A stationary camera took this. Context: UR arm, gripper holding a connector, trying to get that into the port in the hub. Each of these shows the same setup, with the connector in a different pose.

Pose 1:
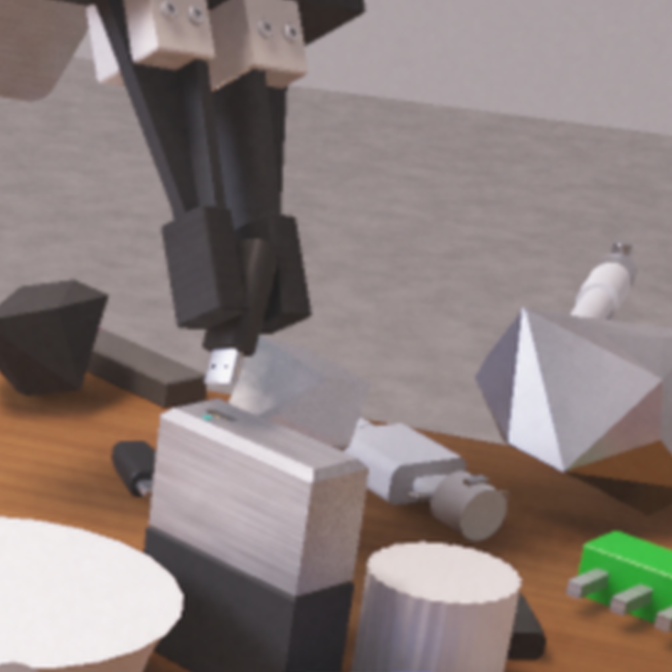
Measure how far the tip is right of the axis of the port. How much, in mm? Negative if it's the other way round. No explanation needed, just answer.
-1
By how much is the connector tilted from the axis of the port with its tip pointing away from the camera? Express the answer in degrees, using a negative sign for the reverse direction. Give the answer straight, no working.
-30.6
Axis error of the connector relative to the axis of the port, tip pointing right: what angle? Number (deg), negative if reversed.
-7.0
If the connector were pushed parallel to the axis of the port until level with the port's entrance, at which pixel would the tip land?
(215, 420)
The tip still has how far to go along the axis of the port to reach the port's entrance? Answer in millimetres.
8 mm

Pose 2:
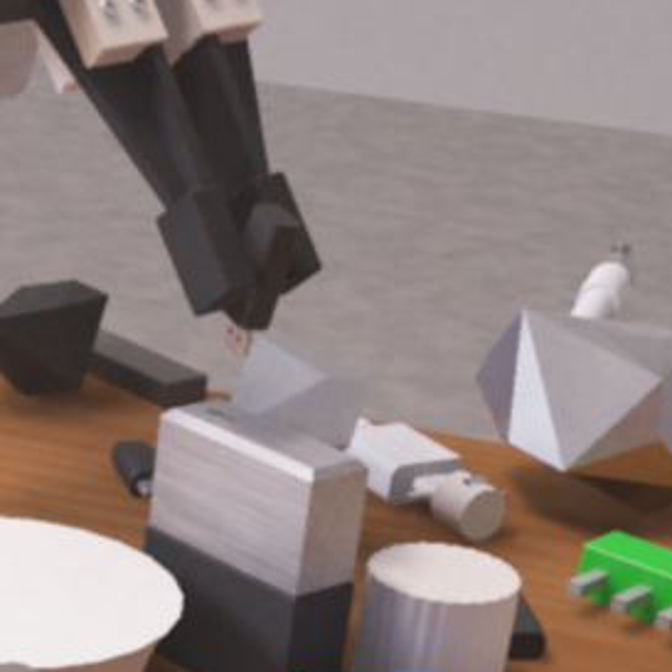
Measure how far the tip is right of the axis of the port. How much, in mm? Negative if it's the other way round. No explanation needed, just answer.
1
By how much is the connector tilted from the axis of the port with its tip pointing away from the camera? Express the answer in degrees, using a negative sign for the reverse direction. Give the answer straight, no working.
6.2
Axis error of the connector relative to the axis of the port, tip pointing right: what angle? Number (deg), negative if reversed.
-10.2
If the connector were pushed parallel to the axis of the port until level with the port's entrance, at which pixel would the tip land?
(226, 417)
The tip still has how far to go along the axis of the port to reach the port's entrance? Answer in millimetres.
15 mm

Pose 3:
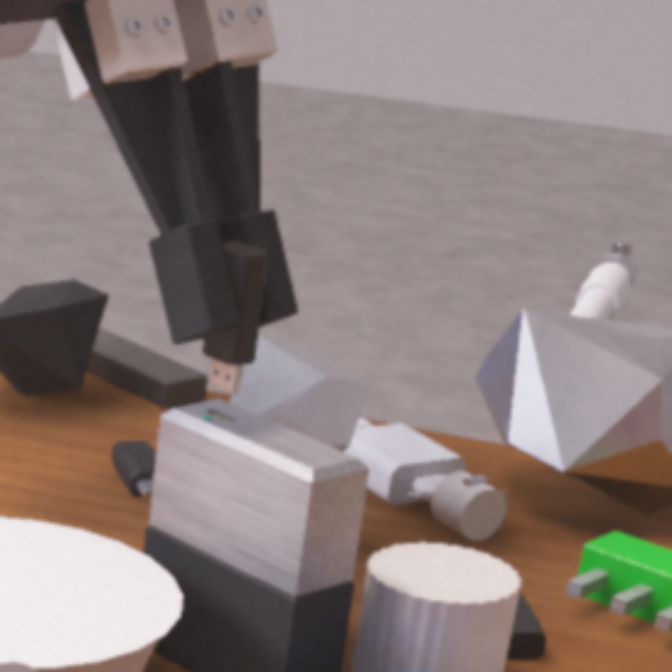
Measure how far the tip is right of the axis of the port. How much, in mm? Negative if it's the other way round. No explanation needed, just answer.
0
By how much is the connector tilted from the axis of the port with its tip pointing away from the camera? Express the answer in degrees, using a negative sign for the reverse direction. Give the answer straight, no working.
0.0
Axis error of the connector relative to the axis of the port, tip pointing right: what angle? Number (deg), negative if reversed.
0.0
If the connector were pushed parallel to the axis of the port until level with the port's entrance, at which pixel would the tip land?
(221, 415)
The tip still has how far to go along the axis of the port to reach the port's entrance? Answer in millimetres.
6 mm

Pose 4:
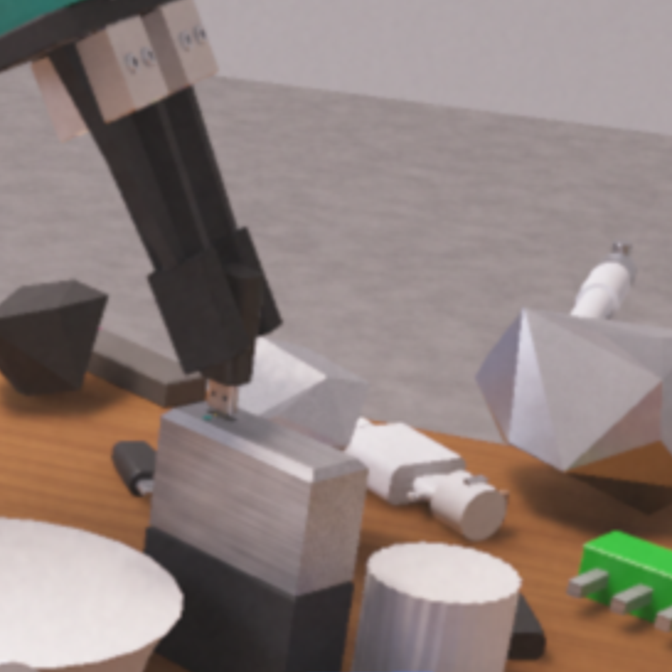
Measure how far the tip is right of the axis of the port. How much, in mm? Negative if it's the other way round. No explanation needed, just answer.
0
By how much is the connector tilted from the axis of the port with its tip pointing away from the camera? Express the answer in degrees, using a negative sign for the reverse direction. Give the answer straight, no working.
0.0
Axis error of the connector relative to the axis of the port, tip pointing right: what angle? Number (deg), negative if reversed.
0.2
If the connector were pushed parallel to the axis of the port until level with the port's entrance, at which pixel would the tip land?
(221, 415)
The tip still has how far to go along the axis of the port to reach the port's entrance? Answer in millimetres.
1 mm

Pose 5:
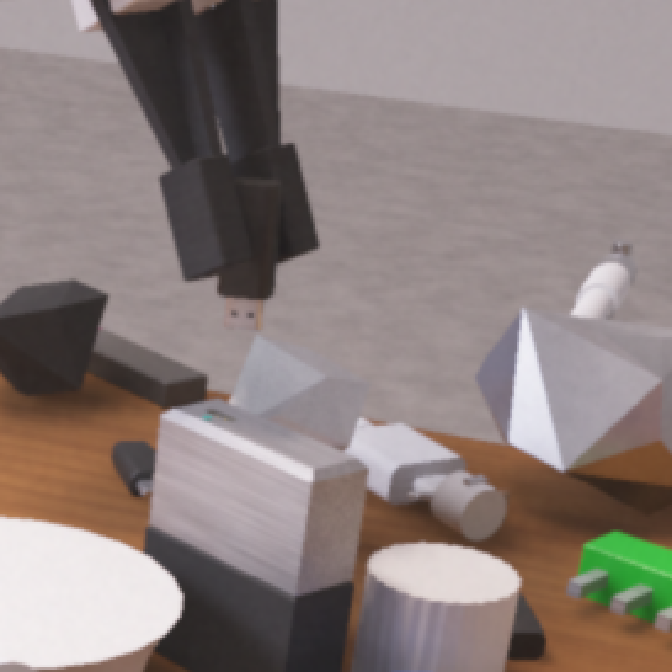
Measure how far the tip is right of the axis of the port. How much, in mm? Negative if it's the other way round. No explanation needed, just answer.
2
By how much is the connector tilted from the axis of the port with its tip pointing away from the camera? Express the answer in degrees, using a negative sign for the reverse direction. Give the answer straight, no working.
-3.6
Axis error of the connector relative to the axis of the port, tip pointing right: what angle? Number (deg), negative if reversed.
2.6
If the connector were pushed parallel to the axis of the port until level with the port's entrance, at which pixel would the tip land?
(232, 417)
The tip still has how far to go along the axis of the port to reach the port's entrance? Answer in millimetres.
20 mm

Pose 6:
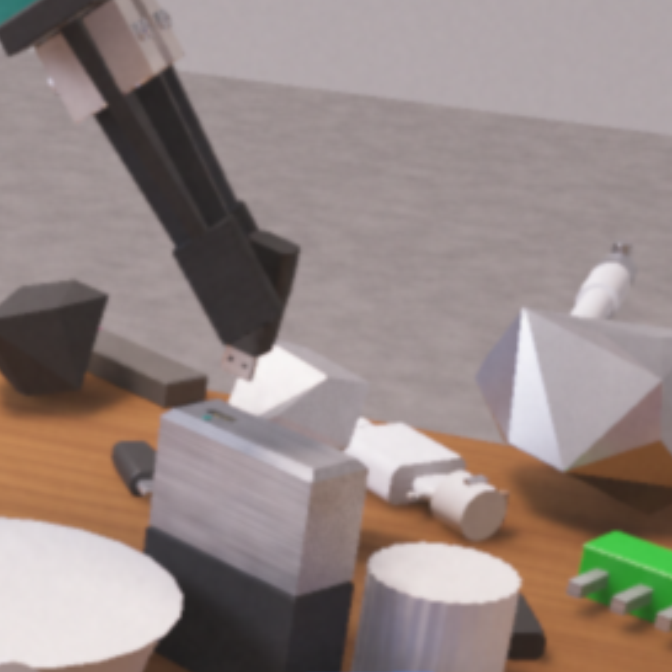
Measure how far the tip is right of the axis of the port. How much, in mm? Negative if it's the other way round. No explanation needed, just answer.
2
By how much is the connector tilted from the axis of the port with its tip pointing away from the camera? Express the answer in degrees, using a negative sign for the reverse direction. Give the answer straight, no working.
7.2
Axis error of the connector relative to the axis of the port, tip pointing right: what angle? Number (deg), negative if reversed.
-8.4
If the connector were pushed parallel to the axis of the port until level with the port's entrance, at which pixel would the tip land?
(231, 419)
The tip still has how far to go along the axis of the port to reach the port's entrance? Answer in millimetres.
10 mm

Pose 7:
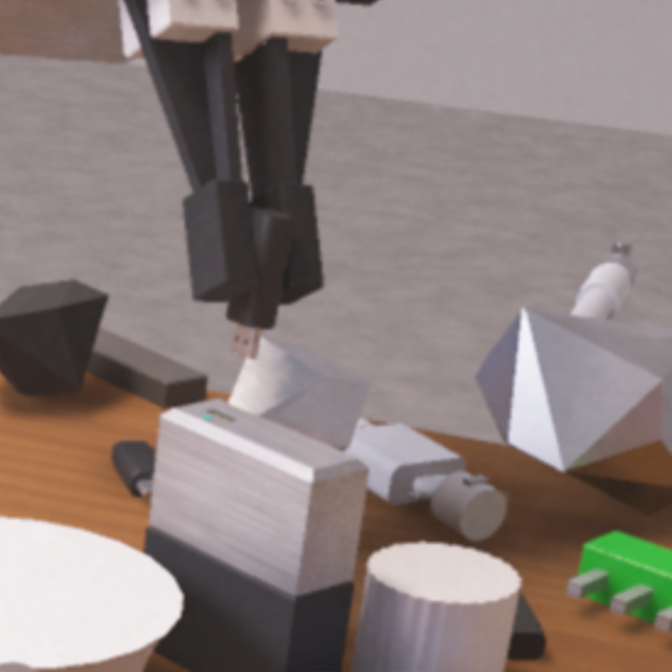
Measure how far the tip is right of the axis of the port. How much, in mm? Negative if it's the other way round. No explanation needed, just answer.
3
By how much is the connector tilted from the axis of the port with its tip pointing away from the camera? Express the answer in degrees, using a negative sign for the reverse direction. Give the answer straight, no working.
-7.0
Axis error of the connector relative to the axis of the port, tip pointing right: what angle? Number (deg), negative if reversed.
-3.4
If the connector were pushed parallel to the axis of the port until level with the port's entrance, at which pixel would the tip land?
(237, 404)
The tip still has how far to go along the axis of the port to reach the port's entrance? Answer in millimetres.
11 mm

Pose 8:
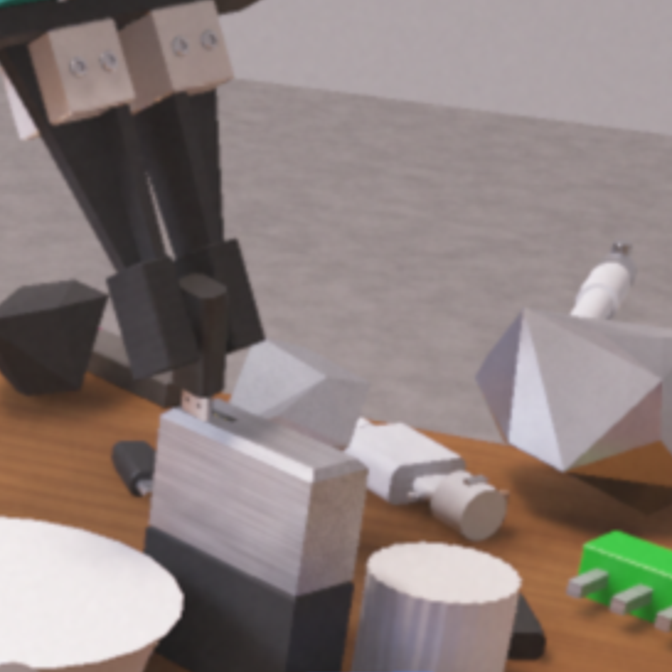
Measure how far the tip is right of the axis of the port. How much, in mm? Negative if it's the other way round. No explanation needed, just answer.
-5
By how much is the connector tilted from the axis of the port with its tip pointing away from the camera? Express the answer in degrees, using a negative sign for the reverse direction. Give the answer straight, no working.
12.2
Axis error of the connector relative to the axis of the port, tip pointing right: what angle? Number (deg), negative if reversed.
3.9
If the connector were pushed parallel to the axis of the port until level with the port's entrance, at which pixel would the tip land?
(196, 418)
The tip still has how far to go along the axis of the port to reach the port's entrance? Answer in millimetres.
1 mm
